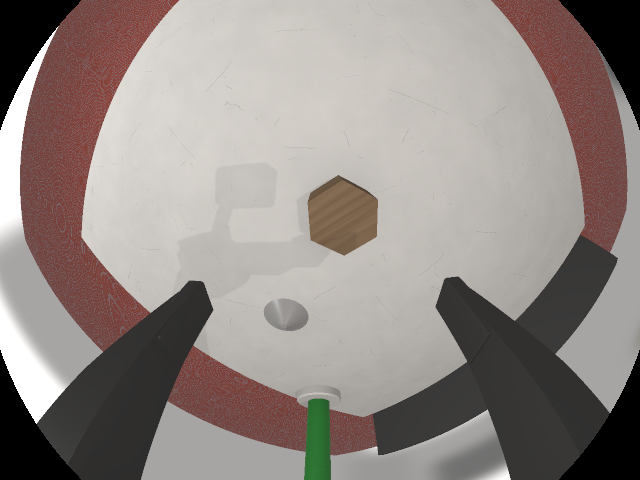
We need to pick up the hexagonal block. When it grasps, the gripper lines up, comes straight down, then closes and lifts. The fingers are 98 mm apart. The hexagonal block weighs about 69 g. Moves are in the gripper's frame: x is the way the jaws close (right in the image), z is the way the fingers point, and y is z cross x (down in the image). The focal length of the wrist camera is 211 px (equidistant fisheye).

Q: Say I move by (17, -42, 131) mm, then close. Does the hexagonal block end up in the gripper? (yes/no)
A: no

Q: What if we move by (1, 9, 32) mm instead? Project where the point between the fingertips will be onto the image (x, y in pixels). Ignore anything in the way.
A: (325, 276)

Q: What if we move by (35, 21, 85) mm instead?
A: (367, 251)

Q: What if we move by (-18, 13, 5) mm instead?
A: (284, 315)

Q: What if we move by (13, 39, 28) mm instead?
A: (346, 320)

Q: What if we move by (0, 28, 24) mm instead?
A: (324, 311)

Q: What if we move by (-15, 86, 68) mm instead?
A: (307, 327)

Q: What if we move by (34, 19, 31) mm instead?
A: (383, 289)

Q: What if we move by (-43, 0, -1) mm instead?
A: (220, 298)
